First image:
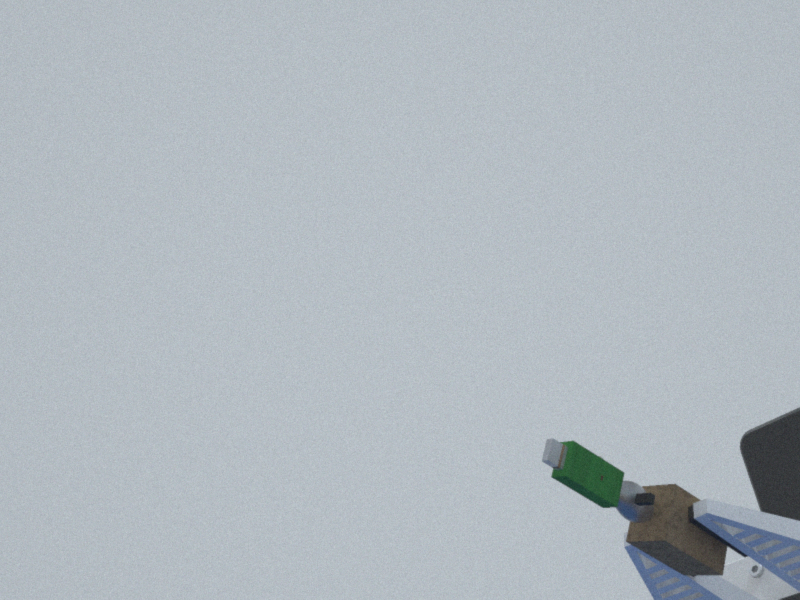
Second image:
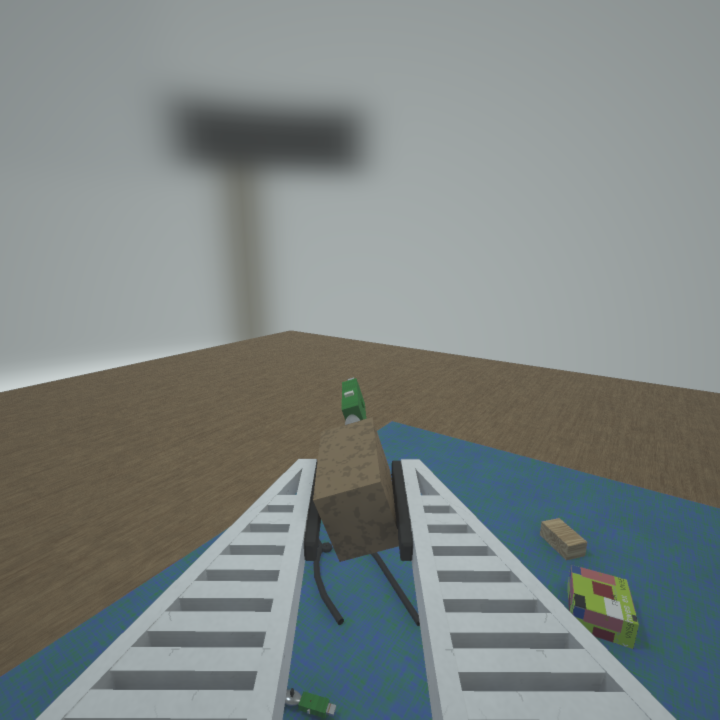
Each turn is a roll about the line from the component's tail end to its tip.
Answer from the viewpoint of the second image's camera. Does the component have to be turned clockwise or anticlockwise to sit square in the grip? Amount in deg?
Clockwise, 17 degrees

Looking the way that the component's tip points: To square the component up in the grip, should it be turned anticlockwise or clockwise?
Clockwise
